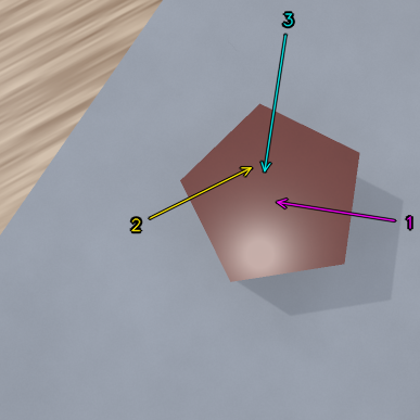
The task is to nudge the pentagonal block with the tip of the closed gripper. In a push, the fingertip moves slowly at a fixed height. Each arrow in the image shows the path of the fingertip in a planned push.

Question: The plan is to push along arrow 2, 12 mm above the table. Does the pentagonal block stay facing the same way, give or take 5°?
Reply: No
